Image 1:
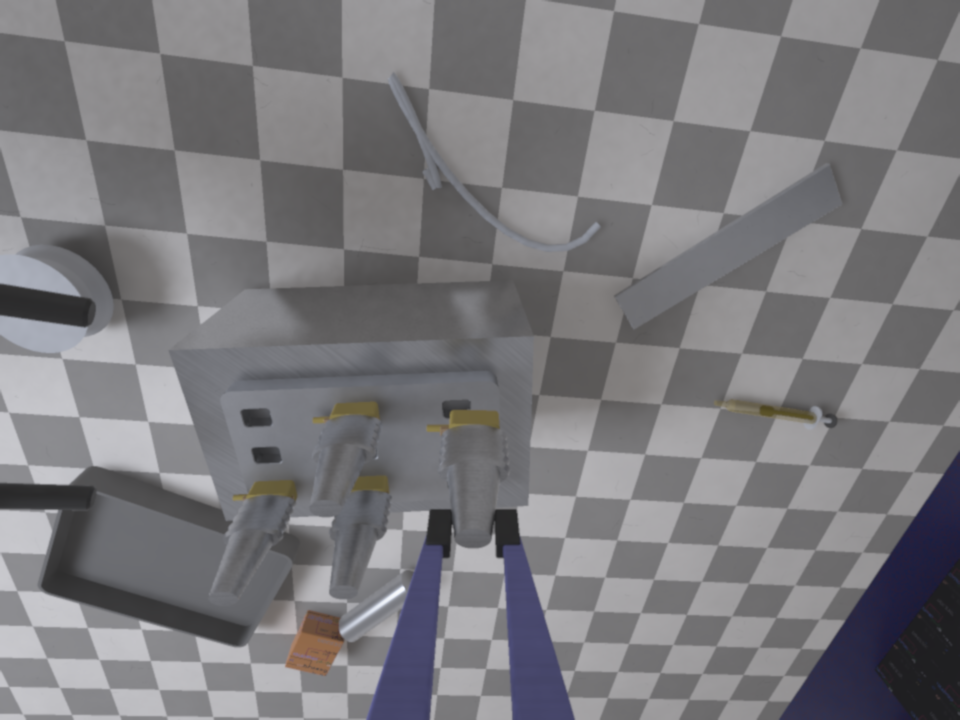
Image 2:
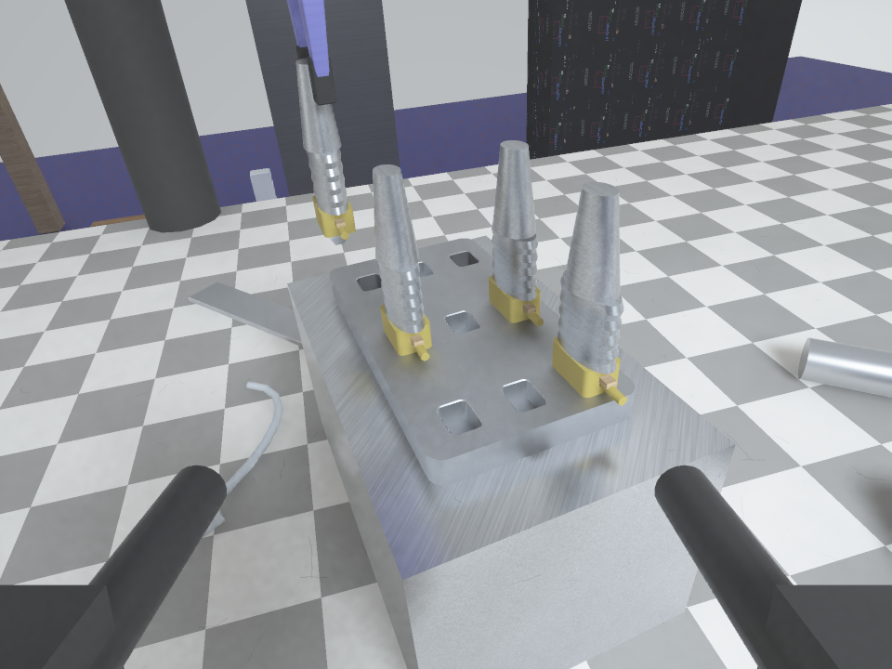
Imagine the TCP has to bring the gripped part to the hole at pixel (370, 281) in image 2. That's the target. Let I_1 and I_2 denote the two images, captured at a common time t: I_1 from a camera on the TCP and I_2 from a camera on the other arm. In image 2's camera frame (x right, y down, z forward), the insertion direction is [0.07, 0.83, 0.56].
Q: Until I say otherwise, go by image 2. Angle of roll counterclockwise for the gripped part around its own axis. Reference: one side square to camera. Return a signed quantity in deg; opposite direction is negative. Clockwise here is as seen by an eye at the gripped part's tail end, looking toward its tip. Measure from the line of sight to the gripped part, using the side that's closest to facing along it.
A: 8
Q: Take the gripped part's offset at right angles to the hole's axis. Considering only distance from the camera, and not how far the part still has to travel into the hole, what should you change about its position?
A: Move it closer to the camera
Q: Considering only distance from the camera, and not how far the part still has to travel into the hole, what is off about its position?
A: It is too far from the camera
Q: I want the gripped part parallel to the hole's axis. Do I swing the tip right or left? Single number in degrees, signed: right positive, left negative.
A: 1
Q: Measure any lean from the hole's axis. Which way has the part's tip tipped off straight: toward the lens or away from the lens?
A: Away from the lens, by 2°.
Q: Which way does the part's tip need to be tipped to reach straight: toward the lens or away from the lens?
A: Toward the lens, by 2°.
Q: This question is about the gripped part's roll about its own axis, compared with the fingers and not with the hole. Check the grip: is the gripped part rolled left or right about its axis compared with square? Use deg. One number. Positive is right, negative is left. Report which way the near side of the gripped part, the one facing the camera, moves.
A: -1
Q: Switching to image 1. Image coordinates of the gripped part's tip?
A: (474, 412)
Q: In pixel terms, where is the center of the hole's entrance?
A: (456, 409)
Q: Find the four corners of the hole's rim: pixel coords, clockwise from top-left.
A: (442, 401), (470, 400), (471, 417), (443, 418)
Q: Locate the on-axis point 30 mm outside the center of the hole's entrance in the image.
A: (457, 447)
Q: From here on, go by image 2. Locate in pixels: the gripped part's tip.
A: (338, 241)
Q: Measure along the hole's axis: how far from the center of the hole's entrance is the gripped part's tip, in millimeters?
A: 18 mm
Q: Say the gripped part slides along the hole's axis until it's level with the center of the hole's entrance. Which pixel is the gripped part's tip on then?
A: (345, 279)
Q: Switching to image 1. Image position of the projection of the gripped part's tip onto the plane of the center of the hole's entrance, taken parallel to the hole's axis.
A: (473, 392)
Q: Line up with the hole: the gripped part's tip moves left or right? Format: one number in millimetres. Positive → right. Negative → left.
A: -8
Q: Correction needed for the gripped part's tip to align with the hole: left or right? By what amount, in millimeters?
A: left, 8 mm
